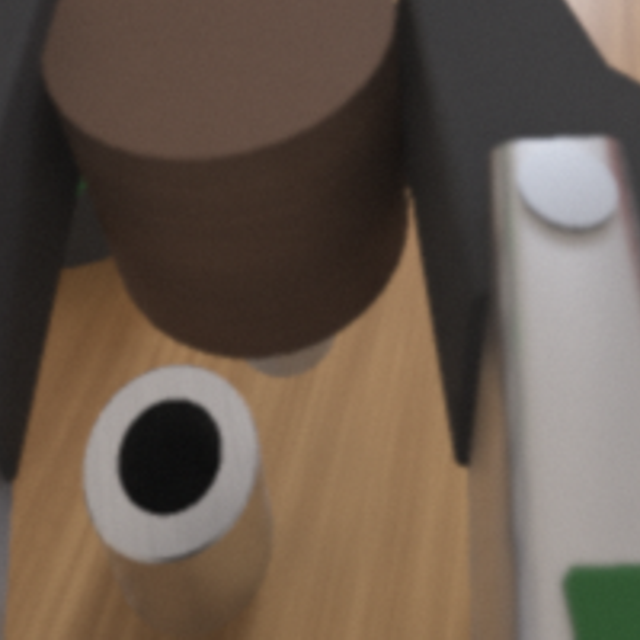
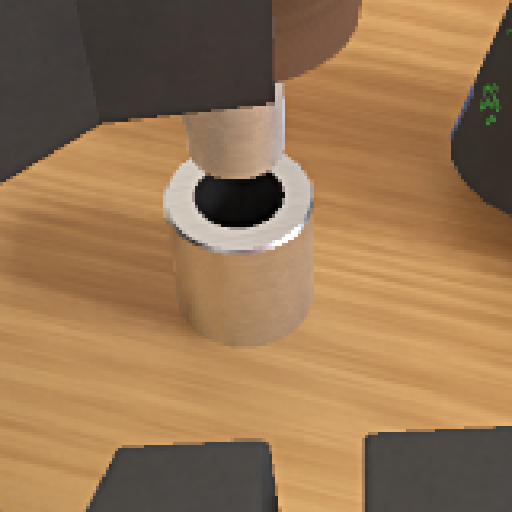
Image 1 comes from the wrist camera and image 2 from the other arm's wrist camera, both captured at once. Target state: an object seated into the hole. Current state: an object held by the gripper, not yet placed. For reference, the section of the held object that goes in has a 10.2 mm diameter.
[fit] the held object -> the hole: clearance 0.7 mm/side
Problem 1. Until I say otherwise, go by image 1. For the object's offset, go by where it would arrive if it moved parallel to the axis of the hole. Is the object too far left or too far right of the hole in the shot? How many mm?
Right, 14.0 mm
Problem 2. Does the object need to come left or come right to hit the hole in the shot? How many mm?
Left, 14.0 mm
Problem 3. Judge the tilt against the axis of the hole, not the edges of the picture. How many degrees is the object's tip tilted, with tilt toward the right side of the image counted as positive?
3°
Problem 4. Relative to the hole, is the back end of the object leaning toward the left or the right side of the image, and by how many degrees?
Toward the left side, 3 degrees
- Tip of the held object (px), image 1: [285, 324]
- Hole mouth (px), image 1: [169, 454]
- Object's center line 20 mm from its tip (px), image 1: [256, 192]
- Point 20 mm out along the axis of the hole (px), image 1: [140, 355]
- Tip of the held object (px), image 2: [236, 148]
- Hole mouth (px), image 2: [239, 194]
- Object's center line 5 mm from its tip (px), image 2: [234, 111]
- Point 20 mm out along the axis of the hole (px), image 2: [230, 74]
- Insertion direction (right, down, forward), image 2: [-0.04, 0.60, 0.80]
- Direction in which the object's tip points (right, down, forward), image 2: [-0.04, 0.63, 0.77]
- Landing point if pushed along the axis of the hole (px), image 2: [246, 281]
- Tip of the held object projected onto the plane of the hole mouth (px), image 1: [300, 439]
